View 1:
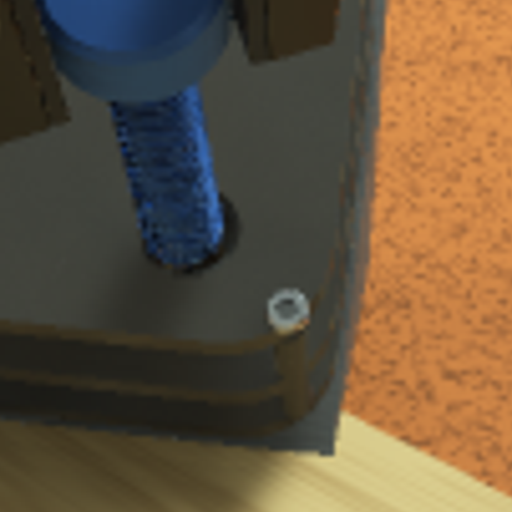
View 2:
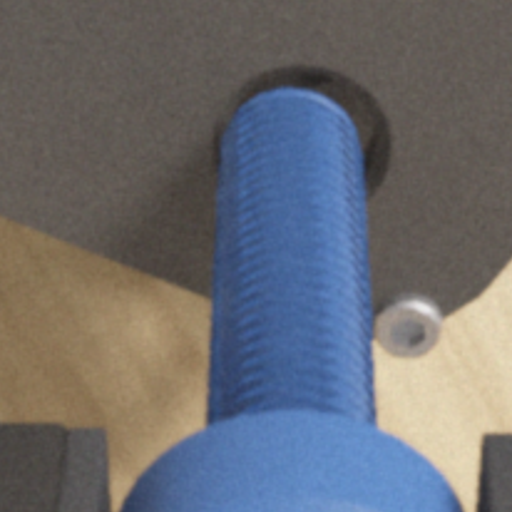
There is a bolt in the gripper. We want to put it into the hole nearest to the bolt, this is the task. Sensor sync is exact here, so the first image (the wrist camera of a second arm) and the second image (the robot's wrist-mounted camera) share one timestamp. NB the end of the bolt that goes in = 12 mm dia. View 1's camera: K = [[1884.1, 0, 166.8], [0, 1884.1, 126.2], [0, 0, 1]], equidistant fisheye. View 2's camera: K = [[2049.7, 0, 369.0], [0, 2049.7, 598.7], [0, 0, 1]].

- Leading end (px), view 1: [183, 231]
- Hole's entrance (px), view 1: [189, 230]
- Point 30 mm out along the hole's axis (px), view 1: [169, 137]
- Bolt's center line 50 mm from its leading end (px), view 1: [144, 50]
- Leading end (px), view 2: [290, 151]
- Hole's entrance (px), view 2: [302, 148]
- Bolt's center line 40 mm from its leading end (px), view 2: [291, 416]
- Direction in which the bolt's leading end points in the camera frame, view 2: [-0.03, -0.63, 0.78]
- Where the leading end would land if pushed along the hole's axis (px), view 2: [291, 149]
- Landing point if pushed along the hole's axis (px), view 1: [183, 232]
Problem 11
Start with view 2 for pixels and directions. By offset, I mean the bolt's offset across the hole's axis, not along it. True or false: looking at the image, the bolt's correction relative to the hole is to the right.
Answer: True
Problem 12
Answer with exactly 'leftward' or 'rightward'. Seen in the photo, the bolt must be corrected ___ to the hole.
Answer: rightward
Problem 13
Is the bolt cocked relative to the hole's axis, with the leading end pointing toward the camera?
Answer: No
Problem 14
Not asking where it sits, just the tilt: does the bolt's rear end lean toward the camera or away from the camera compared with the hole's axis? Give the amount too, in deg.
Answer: Toward, 2.3 deg
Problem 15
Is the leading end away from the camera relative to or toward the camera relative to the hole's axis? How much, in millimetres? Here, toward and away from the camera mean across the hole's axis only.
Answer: Away, 0.1 mm
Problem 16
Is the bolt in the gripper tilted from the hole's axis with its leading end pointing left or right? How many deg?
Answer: Left, 0.3 deg
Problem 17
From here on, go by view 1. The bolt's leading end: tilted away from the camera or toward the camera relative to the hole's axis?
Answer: Toward
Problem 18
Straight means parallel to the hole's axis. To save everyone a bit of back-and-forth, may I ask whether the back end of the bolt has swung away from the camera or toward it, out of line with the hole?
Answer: Away
